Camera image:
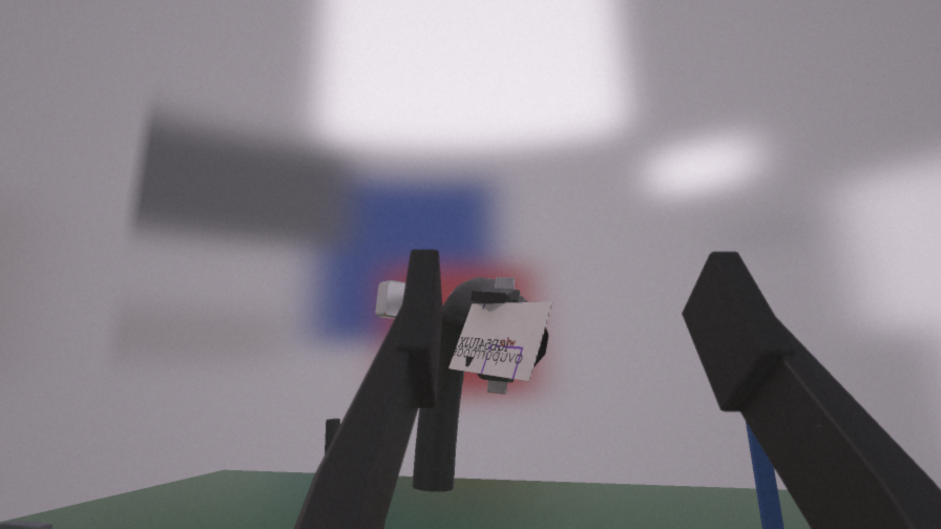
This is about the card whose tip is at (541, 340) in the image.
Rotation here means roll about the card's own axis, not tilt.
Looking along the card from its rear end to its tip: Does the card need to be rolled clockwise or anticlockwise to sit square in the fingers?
Clockwise
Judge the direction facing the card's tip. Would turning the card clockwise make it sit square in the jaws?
No
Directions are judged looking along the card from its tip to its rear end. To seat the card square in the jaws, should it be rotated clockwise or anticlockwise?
Anticlockwise
